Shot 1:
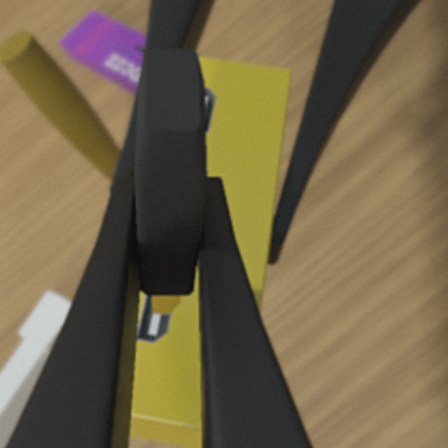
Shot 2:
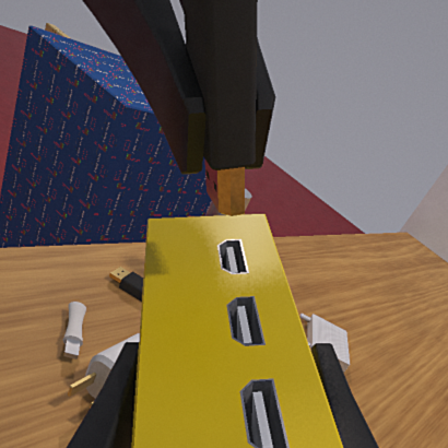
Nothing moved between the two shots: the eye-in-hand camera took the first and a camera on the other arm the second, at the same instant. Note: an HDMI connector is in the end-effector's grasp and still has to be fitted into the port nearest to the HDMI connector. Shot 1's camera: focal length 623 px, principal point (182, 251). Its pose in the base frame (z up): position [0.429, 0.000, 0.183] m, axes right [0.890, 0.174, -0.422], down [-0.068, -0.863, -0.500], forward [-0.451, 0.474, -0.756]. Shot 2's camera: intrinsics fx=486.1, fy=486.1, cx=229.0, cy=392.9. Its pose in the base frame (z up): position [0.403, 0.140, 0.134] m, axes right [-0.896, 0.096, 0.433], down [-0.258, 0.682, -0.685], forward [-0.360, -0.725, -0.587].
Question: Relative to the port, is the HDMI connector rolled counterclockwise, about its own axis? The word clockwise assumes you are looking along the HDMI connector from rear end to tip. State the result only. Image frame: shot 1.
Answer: yes
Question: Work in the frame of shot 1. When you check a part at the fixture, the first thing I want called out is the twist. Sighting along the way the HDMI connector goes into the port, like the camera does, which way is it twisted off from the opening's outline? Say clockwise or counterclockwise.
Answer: counterclockwise
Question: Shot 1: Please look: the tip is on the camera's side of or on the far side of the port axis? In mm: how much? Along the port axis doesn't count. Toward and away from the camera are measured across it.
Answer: 0 mm
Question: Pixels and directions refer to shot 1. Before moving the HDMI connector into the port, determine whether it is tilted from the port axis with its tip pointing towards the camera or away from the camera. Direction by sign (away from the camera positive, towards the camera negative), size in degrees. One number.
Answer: -0.9
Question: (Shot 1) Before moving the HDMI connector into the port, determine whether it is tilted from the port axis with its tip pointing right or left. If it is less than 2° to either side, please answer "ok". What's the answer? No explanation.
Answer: ok
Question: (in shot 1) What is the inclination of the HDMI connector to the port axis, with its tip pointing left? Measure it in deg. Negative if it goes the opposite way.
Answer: +1.3
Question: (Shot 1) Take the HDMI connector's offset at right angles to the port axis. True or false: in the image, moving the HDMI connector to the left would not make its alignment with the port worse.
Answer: True
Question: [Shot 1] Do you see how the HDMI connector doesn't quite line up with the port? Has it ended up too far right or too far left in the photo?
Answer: It's ended up too far right.
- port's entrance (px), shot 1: (158, 304)
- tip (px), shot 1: (166, 276)
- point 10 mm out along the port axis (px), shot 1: (157, 280)
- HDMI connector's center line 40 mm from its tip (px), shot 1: (172, 105)
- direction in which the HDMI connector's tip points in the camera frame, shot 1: [-0.04, 0.50, 0.86]
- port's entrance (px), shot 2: (232, 256)
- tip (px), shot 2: (223, 201)
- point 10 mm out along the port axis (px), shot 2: (232, 210)
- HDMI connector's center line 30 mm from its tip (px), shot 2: (218, 8)
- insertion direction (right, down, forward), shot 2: [0.00, 0.72, 0.69]
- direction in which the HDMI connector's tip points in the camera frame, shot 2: [0.02, 0.70, 0.71]
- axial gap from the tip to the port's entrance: 12 mm
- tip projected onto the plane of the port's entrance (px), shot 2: (224, 256)
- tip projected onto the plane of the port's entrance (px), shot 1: (167, 306)
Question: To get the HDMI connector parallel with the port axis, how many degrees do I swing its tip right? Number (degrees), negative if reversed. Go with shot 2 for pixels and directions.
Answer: -0.9
